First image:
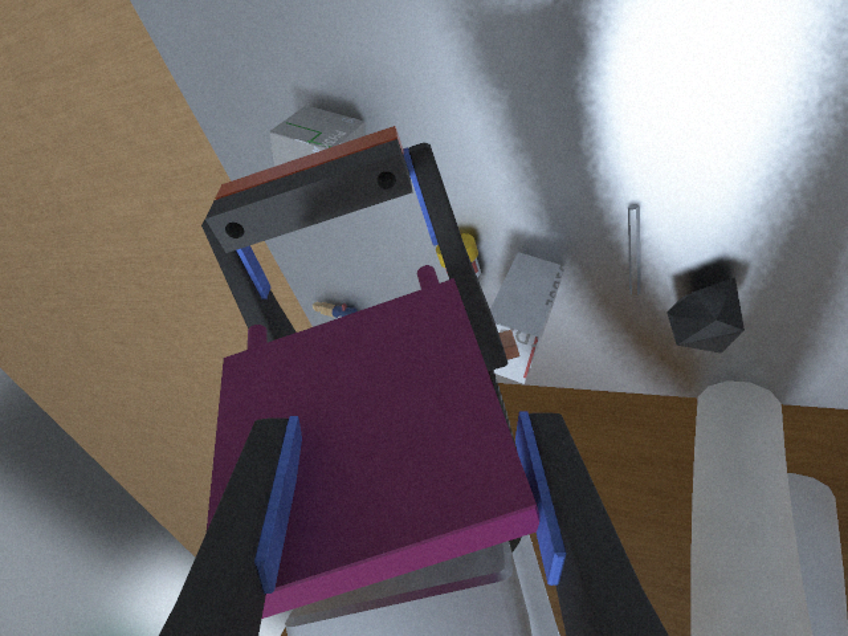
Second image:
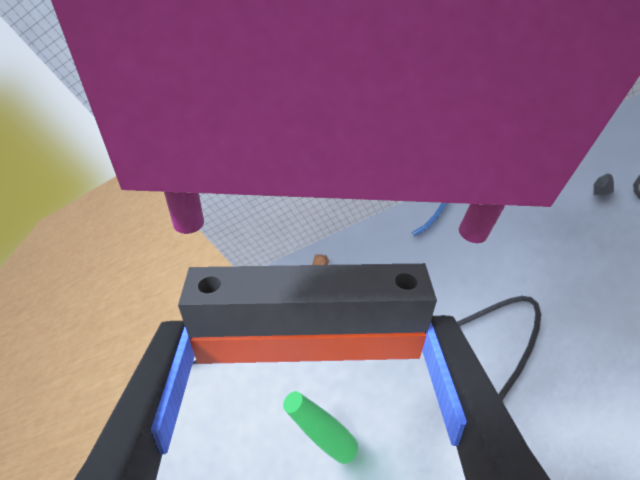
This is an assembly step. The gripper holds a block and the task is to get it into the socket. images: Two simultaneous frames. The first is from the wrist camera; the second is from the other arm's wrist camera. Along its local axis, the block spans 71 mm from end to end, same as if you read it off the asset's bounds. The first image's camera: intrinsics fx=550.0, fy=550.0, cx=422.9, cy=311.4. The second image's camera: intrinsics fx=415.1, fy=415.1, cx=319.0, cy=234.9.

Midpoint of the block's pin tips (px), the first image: (340, 300)
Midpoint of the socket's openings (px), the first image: (309, 205)
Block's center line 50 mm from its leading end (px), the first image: (361, 466)
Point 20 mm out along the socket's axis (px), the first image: (303, 240)
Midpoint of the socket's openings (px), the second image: (308, 283)
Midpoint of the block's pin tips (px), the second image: (333, 230)
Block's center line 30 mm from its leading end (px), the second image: (360, 49)
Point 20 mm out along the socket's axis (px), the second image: (307, 217)
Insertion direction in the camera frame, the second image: [-0.01, 0.76, 0.65]
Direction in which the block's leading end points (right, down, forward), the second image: [-0.07, 0.67, 0.74]
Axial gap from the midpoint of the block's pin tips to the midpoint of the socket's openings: 29.4 mm
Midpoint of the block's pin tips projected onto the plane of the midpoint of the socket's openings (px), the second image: (329, 335)
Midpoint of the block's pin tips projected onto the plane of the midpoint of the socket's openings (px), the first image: (343, 244)
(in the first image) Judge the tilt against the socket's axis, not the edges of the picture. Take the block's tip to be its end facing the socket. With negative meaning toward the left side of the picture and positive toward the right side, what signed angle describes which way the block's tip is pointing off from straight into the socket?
-7°
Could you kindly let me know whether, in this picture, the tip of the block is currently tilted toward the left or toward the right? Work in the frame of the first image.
The tip is tilted toward the left.
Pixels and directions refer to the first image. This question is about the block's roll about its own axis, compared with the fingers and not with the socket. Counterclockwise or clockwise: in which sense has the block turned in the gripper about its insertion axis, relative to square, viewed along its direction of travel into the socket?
Counterclockwise
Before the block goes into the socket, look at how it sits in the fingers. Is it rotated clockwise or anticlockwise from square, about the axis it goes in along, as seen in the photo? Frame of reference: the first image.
It's rotated anticlockwise from square.
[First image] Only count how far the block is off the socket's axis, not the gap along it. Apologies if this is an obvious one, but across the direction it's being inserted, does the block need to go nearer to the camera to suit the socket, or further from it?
nearer
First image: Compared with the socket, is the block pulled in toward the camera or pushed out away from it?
Pushed out
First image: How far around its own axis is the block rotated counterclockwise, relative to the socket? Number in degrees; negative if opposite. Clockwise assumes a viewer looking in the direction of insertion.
0
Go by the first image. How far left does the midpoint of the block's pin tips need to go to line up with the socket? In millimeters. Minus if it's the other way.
11.0
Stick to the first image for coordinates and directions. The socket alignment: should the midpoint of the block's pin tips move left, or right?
Left
